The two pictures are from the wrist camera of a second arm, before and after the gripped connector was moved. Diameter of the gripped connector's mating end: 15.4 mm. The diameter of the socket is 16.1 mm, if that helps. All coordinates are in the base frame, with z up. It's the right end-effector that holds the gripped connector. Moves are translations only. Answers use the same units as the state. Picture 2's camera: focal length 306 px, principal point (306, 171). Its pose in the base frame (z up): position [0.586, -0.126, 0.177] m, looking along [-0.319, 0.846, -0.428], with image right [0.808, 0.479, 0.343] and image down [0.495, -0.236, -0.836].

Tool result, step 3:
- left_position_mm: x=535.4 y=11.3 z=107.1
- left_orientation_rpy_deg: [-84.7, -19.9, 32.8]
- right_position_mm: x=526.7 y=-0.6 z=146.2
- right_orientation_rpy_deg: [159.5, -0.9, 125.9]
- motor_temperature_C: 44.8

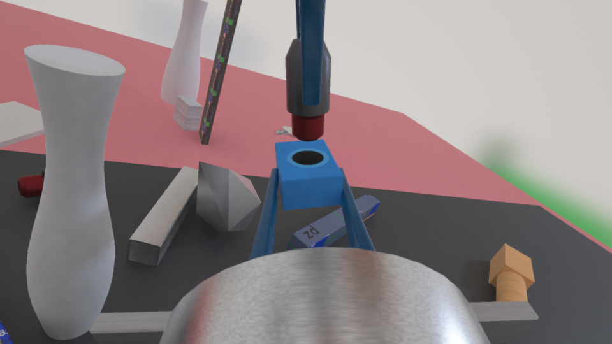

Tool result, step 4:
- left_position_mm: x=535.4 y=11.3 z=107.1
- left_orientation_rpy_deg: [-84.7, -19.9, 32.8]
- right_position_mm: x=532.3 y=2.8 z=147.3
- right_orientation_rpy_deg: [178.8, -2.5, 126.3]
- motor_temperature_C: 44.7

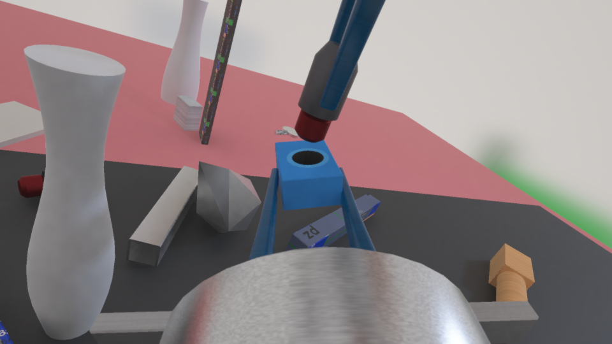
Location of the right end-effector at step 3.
x=526.7 y=-0.6 z=146.2

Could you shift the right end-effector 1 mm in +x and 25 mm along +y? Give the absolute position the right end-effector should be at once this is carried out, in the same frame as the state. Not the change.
x=533.3 y=27.8 z=147.3
